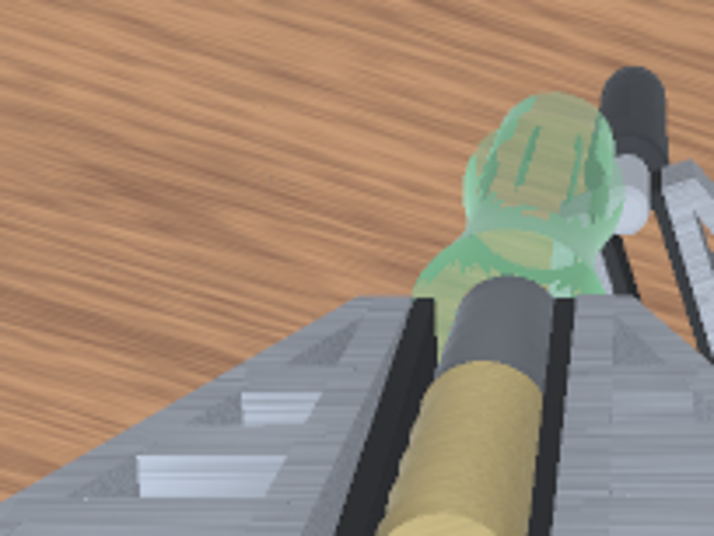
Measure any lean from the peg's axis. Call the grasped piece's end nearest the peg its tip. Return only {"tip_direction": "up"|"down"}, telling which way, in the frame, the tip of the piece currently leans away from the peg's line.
{"tip_direction": "up"}
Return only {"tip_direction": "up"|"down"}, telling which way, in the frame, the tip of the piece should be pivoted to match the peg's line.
{"tip_direction": "down"}
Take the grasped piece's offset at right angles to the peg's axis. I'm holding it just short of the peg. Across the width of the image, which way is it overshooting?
To the left.
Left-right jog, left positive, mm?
-8.2 mm
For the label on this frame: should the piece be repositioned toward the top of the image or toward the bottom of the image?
Bottom
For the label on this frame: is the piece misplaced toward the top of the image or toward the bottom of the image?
Top
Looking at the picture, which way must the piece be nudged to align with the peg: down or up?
Down
